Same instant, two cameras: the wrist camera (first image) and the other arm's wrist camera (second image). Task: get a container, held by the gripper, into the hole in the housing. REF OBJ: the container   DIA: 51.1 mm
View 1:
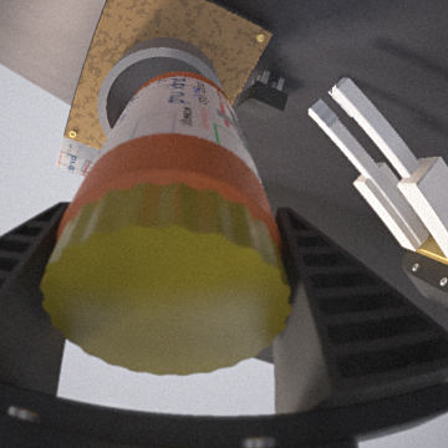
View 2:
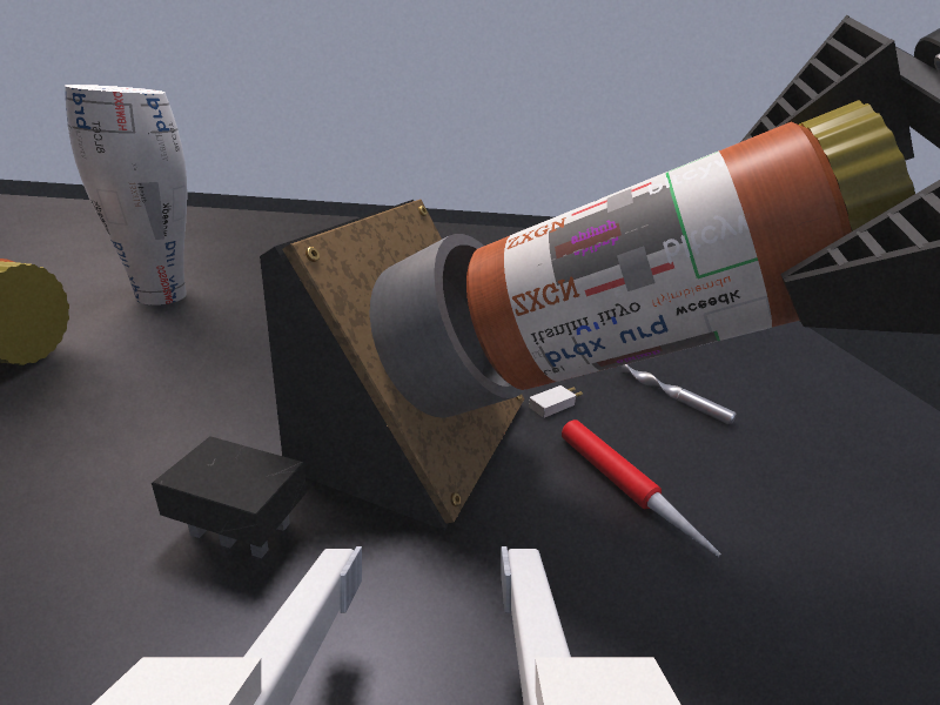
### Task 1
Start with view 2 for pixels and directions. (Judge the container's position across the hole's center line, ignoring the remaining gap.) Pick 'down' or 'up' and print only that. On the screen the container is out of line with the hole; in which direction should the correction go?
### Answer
up
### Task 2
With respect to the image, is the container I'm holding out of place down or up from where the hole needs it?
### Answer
down
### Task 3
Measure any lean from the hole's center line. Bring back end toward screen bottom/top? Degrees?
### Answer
Toward screen top, 3°
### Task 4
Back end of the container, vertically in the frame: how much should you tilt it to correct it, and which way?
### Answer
3°, up
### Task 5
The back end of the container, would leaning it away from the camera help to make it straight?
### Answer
No
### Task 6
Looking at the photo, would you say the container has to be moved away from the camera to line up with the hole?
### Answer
Yes
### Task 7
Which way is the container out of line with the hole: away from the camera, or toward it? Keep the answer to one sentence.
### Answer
It is out of line toward the camera.
